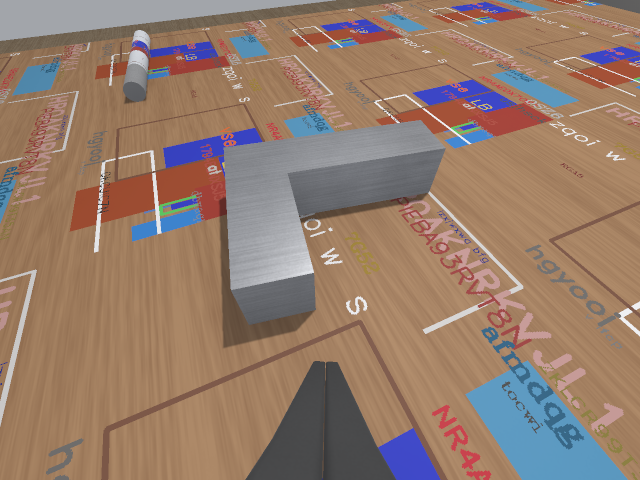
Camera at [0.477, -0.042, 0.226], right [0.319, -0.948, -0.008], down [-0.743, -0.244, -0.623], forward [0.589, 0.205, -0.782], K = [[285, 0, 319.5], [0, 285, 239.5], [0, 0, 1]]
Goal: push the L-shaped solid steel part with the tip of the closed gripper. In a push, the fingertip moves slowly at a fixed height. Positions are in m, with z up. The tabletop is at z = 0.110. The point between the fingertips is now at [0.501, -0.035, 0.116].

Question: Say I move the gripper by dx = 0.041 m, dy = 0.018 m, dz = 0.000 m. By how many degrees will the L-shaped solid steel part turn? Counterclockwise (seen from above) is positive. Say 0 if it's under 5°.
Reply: 0
